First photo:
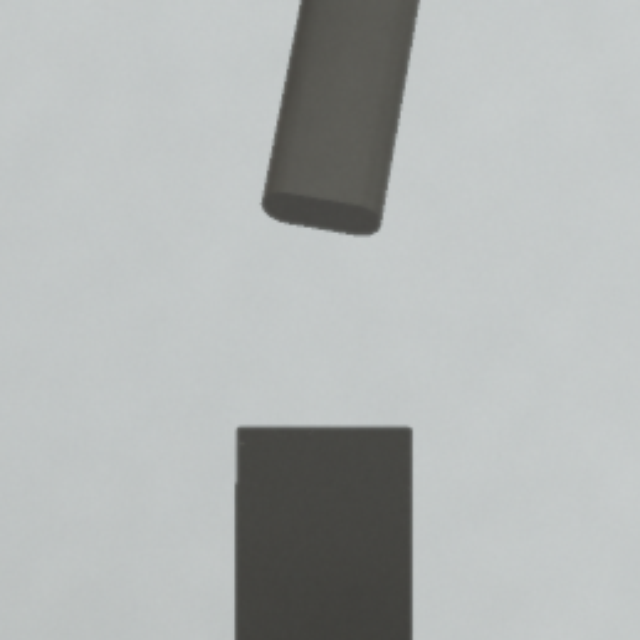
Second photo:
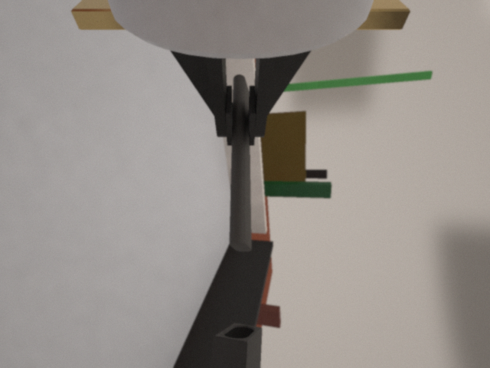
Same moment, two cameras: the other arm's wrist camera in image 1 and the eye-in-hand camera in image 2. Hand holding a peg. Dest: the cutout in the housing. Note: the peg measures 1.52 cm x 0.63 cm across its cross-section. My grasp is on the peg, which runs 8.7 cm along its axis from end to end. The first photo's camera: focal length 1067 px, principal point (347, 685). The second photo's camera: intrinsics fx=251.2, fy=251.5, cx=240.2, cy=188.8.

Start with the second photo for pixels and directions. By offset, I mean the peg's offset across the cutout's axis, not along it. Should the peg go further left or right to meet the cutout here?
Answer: right
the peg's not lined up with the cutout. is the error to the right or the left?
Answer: to the left
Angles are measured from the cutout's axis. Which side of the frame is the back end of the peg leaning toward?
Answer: Left
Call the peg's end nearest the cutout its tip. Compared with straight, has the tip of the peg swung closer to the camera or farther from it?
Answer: closer
